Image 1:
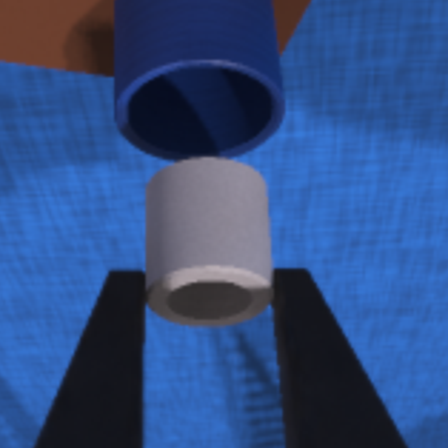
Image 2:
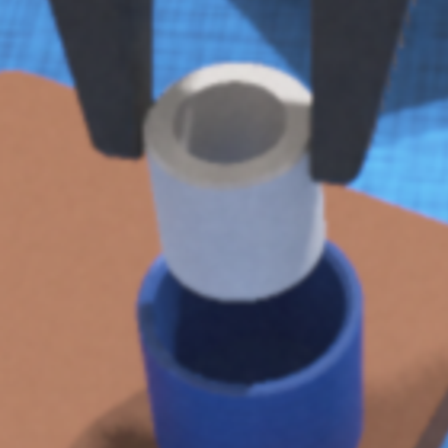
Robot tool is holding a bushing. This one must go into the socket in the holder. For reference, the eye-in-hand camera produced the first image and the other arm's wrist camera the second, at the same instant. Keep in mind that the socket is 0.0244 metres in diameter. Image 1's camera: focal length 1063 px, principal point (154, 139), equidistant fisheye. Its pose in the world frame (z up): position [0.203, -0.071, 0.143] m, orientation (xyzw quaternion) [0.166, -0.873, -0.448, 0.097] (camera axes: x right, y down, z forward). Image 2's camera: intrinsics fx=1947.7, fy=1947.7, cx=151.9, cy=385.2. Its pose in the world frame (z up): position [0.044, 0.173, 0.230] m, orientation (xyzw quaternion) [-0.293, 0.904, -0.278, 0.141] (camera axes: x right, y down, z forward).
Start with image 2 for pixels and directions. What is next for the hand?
It's lined up and straight, so slide it straight in.
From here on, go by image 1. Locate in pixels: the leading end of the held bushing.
(206, 192)
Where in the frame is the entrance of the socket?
(200, 116)
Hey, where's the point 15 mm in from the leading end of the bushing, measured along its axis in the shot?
(208, 275)
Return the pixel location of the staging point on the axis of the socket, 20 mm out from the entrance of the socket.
(206, 219)
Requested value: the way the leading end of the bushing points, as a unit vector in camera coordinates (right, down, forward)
[0.00, -0.81, 0.59]
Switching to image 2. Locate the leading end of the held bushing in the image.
(242, 236)
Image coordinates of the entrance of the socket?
(248, 302)
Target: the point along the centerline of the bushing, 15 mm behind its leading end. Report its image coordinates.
(233, 149)
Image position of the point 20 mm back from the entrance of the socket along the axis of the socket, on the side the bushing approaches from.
(239, 195)
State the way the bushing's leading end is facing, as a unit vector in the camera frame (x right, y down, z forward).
[0.11, 0.60, 0.80]
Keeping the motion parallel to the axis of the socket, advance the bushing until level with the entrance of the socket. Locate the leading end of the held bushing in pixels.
(248, 310)
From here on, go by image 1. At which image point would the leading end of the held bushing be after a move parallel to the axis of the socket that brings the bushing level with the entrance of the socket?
(201, 120)
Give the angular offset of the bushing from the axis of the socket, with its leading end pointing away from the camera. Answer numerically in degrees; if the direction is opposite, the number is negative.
0.6
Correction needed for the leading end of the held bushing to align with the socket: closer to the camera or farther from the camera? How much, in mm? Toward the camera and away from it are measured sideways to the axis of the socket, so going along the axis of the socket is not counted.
closer, 1 mm
